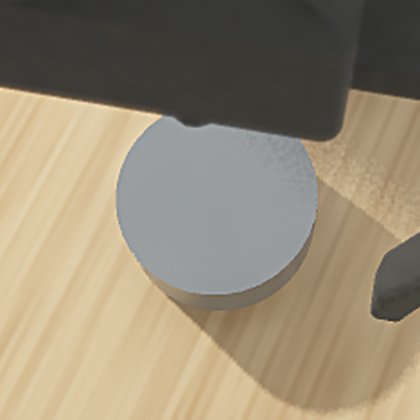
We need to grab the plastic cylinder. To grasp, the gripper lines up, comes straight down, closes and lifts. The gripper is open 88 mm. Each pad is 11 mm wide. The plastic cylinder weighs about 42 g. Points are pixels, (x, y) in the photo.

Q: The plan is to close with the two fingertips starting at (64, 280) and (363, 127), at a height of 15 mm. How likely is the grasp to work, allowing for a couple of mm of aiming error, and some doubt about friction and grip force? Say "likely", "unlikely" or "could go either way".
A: likely
